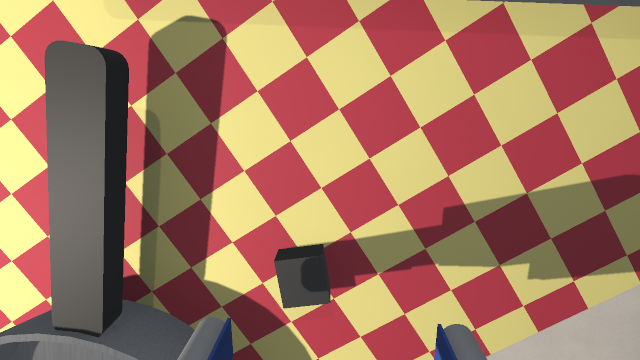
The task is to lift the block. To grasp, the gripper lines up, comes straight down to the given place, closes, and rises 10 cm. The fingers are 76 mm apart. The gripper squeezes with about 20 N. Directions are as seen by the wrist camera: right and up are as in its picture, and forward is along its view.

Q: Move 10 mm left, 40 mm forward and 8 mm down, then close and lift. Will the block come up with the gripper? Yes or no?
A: No
